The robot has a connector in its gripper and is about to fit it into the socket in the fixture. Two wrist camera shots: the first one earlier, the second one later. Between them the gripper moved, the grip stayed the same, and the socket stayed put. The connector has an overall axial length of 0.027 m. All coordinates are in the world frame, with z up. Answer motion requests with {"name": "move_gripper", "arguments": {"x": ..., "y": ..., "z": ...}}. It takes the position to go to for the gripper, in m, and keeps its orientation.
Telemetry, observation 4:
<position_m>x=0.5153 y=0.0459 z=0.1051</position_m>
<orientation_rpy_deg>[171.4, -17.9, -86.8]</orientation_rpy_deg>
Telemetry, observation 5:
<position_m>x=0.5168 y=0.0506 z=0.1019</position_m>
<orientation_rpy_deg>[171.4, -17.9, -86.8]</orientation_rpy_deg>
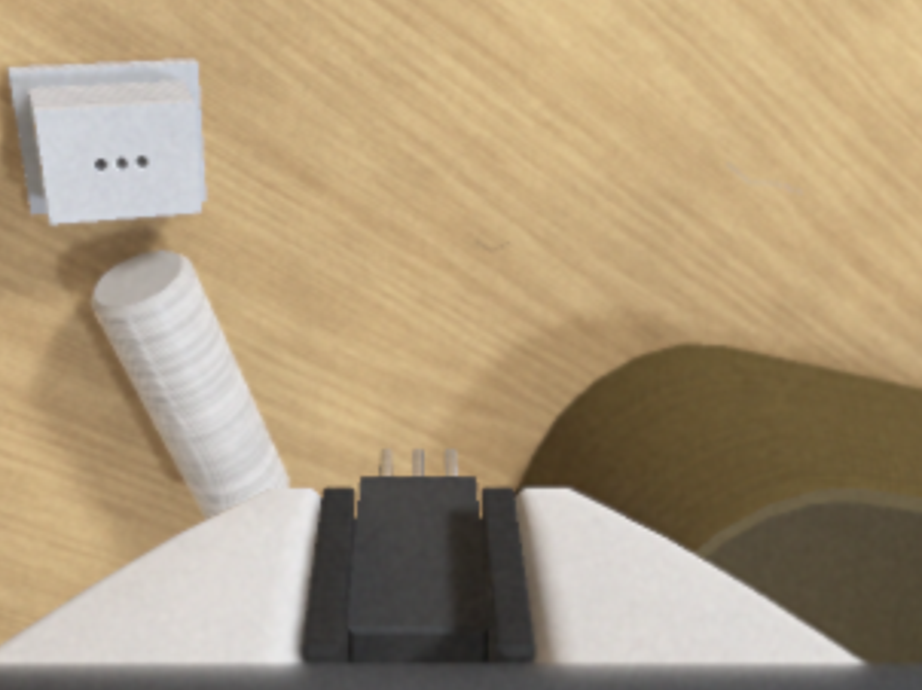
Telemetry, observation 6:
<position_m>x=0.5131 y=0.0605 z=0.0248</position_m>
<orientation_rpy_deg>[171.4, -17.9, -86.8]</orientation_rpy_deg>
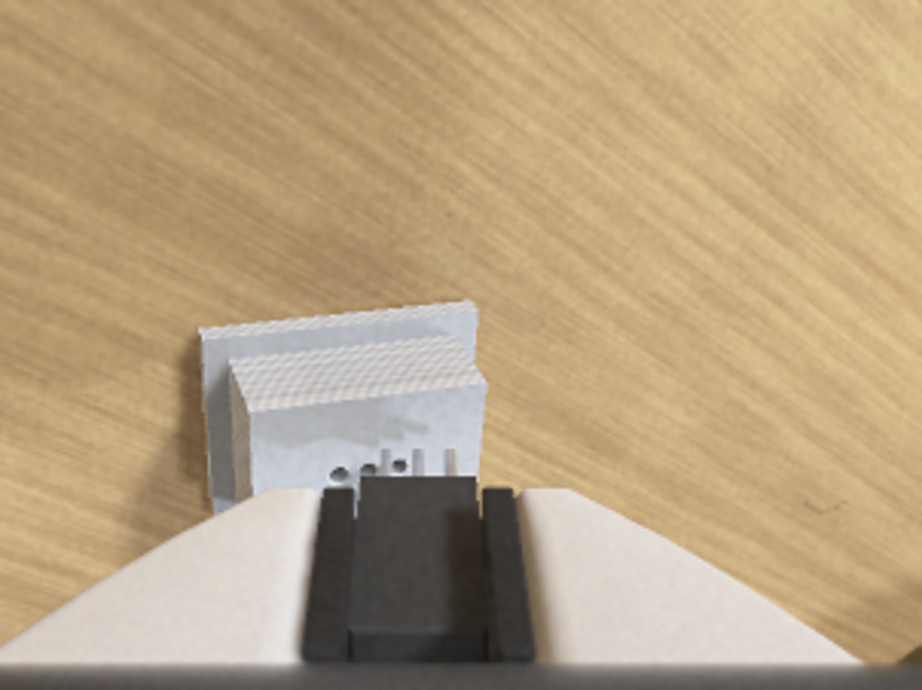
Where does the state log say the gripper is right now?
x=0.5131 y=0.0605 z=0.0248
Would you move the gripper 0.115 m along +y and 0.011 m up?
{"name": "move_gripper", "arguments": {"x": 0.5131, "y": 0.1755, "z": 0.0358}}
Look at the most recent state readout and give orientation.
[171.4, -17.9, -86.8]
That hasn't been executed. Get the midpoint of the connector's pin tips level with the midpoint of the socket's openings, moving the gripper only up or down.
{"name": "move_gripper", "arguments": {"x": 0.5131, "y": 0.0605, "z": 0.0227}}
